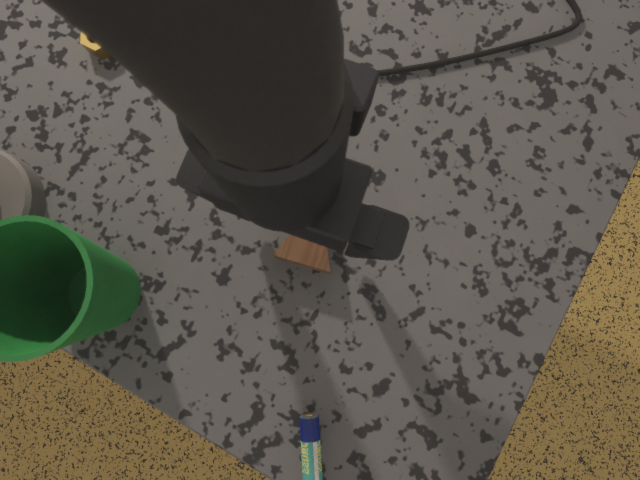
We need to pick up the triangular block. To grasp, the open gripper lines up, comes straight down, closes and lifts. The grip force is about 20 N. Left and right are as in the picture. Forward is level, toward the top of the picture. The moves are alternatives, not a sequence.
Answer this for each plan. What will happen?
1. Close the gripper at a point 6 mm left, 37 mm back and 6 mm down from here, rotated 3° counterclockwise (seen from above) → The fingers miss it, and close on air.
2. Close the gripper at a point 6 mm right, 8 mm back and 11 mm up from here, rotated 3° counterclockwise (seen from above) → A finger catches its edge, and pushes it aside.
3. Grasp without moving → It's held firmly, and lifts cleanly.
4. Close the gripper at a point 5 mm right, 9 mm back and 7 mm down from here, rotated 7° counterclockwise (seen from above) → It's held firmly, and lifts cleanly.
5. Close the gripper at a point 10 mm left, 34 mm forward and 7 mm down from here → A finger catches its edge, and pushes it aside.
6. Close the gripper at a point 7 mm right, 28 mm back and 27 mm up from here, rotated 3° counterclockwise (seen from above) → The fingers miss it, and close on air.
